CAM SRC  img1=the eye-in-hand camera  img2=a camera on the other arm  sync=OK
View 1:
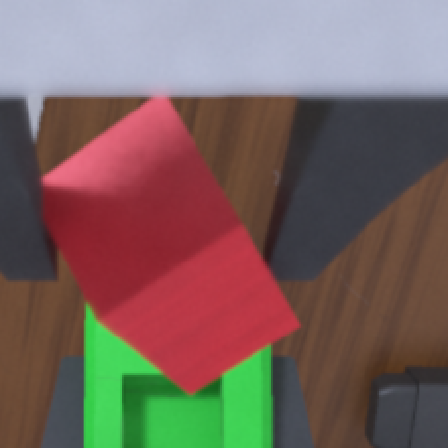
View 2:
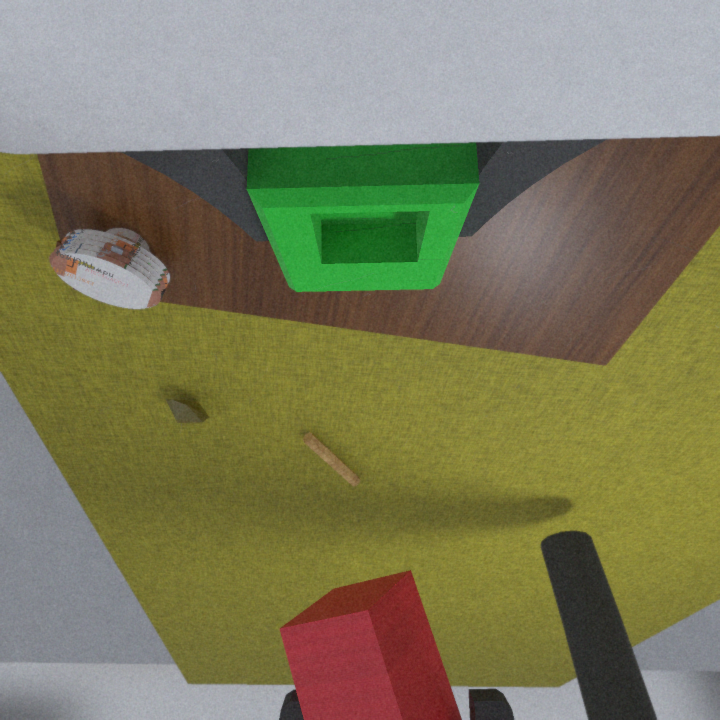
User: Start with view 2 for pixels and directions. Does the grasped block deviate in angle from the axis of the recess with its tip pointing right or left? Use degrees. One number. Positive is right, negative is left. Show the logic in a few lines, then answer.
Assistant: Tip at (348, 597)
10 mm back along its center line: (370, 668)
If it were straight, that would be at (349, 672)
The difference has a component of 21.3 px right
At about 6.83 px/mm, that's 21.3 / 6.83 = 3.1 mm
Its rear end leans asin(3.1 / 10) = 18° that way, so its tip points left
=> -18
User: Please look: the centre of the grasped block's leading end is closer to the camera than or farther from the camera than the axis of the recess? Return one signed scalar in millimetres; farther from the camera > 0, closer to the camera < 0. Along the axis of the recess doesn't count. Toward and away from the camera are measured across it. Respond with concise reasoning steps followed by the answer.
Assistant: View 2: tip at (348, 597), recess at (369, 240)
View 1: tip at (214, 308), recess at (172, 423)
Let g be the gap along the axis, d the offset away from view 2's camera, and s the offset to the right in view 2
s ≈ -4.3 mm
In view 2 it looks 52.4 mm out along the axis: 0.89 g + 0.45 d + 0.01 s = 52.4
In view 1 it looks 14.1 mm out along the axis: 0.21 g + 0.98 d - 0.05 s = 14.1
Solving: g = 58.1 mm, d = 1.7 mm
=> 1.7
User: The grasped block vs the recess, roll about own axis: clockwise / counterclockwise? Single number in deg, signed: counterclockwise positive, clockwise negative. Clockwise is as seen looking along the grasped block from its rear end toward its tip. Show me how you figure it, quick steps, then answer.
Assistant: Across its tip, its midline runs from (308, 606) to (391, 588)
Matched to the recess, that would run from (300, 615) to (396, 580)
So it's rolled about 28° counterclockwise
=> 28
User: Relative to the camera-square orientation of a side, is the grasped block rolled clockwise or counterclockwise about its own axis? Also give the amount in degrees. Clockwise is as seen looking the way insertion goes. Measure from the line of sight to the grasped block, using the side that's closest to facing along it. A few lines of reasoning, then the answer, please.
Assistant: Across its tip, its midline runs from (308, 606) to (391, 588)
Square to the camera, that would run from (299, 617) to (395, 579)
So it's rolled about 35° counterclockwise
=> 35 degrees counterclockwise
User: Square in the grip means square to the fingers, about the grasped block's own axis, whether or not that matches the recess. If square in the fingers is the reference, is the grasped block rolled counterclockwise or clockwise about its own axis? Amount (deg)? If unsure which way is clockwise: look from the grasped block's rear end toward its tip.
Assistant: 28 degrees counterclockwise
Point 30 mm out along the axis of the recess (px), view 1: (175, 382)
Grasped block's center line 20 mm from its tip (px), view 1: (164, 247)
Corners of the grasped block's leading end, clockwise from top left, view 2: (279, 628), (333, 588), (410, 570), (367, 610)
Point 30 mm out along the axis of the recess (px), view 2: (373, 411)
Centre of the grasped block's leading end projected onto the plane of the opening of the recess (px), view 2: (345, 245)
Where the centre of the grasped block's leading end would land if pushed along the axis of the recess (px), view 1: (196, 414)
